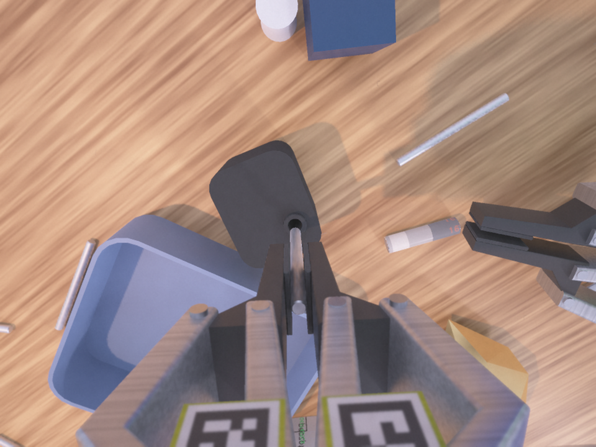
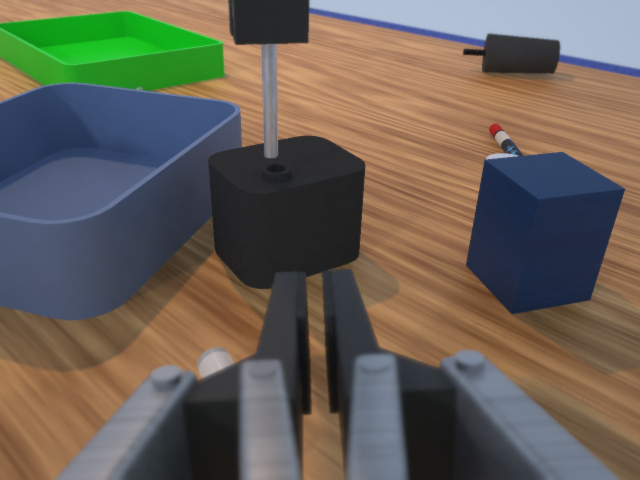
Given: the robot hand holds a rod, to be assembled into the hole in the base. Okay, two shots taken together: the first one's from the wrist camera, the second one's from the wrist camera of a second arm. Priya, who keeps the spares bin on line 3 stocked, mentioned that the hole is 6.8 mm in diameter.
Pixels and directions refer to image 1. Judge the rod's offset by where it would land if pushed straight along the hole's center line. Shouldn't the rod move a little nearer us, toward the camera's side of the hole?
Yes
